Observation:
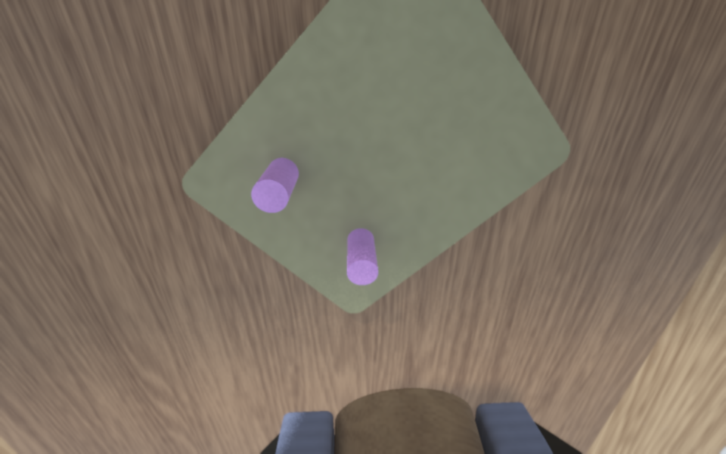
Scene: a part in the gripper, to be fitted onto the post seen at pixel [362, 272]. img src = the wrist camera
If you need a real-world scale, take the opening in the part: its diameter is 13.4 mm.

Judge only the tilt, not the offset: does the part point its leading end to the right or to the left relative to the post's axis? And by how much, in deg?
Right, 1°
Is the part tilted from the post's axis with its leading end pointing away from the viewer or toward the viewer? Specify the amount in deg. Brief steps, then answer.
If it were straight, the part would be seen about 61° from end-on
It's seen about 70° from end-on
Its tail end leans 70 - 61 = 9° away from the viewer, so its leading end points toward the viewer
Answer: Toward, 9°
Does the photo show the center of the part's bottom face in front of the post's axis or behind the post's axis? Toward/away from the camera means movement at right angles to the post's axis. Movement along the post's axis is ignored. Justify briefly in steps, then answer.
Leading end at (403, 419), post at (362, 272)
Gap along the axis ≈ 34.3 mm
Pushed straight on, it lands at (386, 307)
Its miss has a component of 36.4 px away from the viewer
Scale that way ≈ 2.51 px/mm
Offset = 36.4 / 2.51 = 14.5 mm
Answer: Behind
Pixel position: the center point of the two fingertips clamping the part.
(404, 427)
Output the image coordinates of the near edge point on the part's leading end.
(401, 387)
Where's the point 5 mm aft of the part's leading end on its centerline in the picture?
(406, 446)
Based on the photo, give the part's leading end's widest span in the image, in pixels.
136 px
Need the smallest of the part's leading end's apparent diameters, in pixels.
56 px
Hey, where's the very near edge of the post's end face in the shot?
(361, 260)
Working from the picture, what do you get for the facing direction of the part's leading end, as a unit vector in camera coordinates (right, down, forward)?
[-0.03, -0.60, 0.80]
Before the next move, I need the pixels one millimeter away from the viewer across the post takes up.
2.7
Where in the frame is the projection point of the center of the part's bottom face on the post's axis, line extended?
(369, 380)
